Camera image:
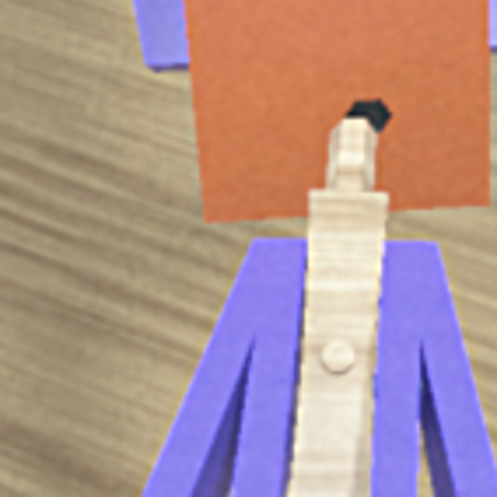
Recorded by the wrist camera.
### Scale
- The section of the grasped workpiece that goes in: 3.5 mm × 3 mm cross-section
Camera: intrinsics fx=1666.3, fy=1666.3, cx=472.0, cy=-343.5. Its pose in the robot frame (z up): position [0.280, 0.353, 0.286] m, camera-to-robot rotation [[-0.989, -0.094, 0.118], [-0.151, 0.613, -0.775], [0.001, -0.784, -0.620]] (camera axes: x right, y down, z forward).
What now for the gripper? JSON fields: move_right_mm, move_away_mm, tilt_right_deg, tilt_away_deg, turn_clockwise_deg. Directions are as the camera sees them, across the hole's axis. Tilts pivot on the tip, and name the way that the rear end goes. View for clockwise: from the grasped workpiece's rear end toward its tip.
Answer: {"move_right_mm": 1.2, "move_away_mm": 1.1, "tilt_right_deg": 4, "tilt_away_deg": -9, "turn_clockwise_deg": -4}

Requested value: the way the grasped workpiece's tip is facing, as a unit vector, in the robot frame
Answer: [0.16, -0.99, -0.06]

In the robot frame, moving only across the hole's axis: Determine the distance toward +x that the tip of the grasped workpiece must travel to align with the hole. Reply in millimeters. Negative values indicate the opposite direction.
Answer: -1.2

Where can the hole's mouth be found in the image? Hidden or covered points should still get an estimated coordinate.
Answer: (368, 116)

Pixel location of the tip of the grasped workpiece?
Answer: (353, 131)

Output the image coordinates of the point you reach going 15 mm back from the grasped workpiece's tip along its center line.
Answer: (342, 304)

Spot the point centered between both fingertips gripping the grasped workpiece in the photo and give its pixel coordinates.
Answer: (345, 271)

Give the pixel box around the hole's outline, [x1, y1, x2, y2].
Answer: [344, 98, 392, 133]

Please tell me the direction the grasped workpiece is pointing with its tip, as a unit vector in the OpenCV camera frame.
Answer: [-0.01, -0.57, 0.82]

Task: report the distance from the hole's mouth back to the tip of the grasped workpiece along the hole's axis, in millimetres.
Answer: 2.9

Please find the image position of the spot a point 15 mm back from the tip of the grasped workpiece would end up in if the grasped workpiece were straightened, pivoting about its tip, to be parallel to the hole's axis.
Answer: (357, 281)

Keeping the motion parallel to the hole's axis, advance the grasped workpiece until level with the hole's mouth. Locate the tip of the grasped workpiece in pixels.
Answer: (352, 105)
